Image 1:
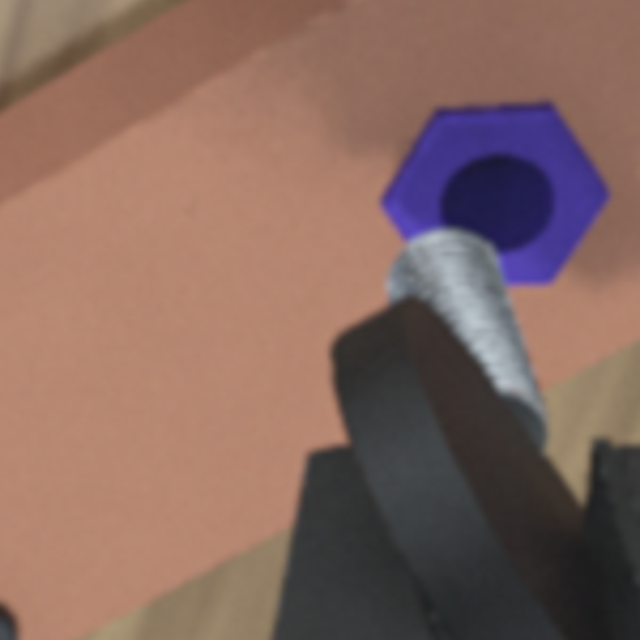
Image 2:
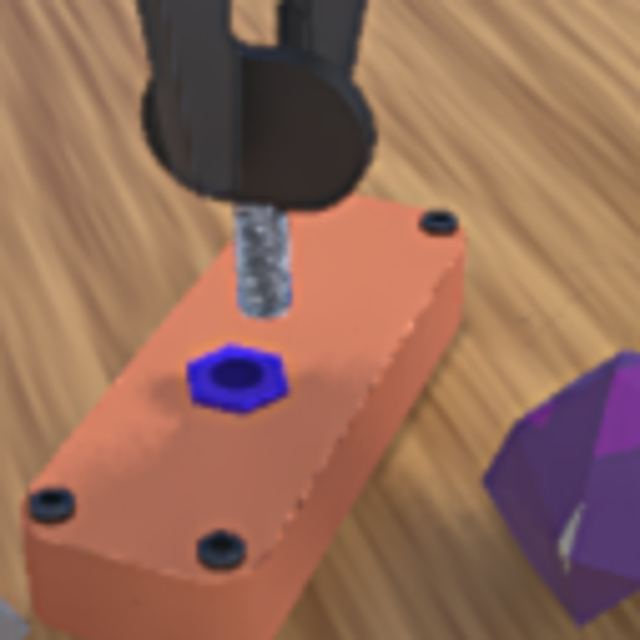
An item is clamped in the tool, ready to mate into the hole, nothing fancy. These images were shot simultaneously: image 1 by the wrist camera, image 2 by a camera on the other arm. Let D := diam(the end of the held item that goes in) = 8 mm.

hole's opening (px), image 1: [497, 204]
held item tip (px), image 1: [442, 277]
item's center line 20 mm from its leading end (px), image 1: [492, 459]
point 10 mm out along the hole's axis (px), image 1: [518, 277]
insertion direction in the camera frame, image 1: [0.00, -0.42, 0.91]
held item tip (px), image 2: [264, 306]
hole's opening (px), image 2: [236, 373]
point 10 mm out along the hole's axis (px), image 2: [236, 316]
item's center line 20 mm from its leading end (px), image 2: [259, 185]
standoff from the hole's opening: 9.7 mm
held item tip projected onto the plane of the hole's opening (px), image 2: [264, 361]
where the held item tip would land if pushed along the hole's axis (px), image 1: [426, 207]
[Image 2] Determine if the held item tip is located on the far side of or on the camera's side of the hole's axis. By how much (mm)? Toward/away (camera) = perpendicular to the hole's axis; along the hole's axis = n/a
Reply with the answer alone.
3.0 mm to the far side
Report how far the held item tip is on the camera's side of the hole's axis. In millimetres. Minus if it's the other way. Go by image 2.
-3.0
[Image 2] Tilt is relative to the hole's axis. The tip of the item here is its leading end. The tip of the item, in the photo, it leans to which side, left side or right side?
right
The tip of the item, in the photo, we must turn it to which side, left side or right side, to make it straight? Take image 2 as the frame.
left
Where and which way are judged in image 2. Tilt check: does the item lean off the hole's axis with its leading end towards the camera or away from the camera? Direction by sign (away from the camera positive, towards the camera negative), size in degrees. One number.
-1
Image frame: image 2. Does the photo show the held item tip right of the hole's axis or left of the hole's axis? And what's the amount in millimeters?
4.1 mm right
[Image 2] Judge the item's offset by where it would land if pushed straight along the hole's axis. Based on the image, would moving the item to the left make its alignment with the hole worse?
No
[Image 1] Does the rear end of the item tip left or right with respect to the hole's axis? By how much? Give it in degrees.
1° right
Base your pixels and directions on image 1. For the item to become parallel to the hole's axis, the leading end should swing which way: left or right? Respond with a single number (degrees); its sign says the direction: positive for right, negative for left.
1
